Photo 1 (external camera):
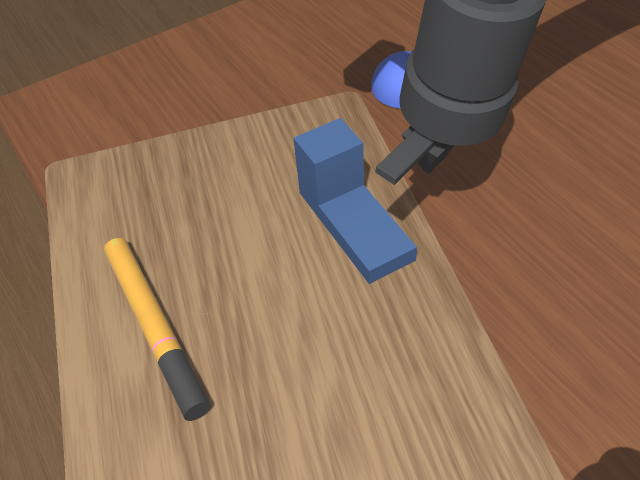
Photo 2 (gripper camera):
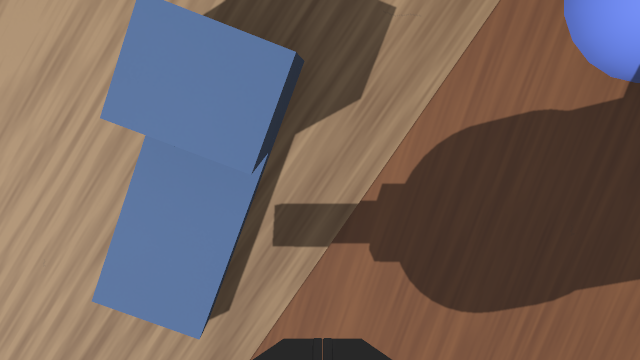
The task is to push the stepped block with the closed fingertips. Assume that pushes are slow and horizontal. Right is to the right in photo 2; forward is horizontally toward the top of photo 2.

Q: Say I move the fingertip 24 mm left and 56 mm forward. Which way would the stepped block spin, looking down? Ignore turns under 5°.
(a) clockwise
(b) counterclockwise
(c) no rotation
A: b

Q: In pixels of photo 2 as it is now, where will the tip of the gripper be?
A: (223, 123)

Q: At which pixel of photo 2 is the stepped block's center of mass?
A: (204, 141)
